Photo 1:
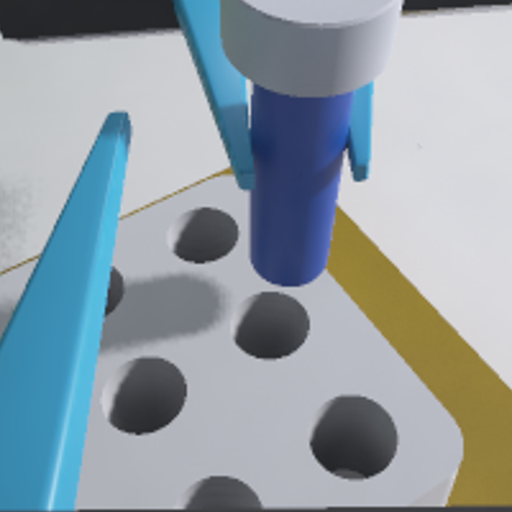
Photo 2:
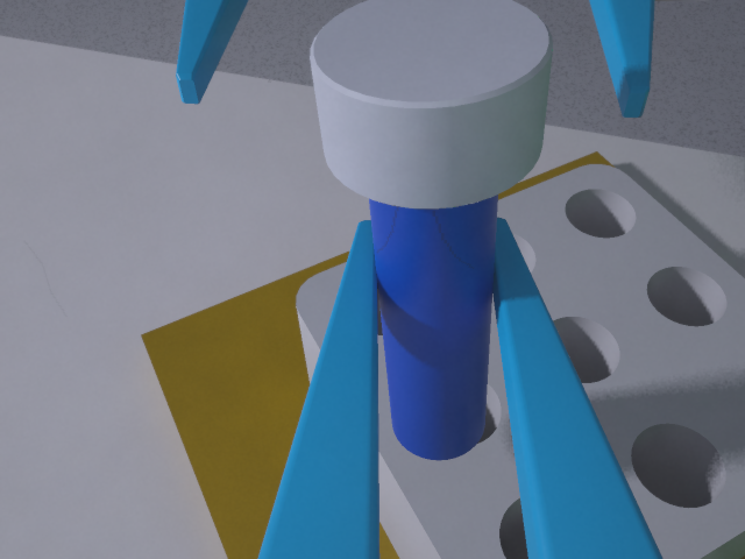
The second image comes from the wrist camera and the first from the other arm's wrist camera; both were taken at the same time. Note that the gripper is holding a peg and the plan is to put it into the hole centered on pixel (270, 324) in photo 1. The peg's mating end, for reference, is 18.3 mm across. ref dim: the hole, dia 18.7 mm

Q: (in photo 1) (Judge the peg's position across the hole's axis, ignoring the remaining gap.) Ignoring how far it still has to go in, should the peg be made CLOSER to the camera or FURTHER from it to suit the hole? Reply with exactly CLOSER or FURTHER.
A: CLOSER
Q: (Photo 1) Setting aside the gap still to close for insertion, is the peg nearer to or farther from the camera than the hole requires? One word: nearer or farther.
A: farther
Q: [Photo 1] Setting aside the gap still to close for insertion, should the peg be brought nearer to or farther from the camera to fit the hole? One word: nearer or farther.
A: nearer
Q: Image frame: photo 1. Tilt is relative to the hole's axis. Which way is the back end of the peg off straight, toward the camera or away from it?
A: Toward the camera, by 5°.
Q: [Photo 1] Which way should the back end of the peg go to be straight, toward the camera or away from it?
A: Away from the camera, by 5°.
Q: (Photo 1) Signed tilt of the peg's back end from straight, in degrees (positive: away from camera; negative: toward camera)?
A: -5°
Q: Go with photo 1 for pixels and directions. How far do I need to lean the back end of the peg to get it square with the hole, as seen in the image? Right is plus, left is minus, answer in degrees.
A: -3°
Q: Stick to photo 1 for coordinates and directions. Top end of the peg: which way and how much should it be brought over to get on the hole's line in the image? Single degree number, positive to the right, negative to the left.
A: -3°
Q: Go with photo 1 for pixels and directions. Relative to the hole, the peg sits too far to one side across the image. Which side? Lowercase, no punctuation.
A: right
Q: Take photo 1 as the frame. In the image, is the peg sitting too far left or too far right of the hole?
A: Right
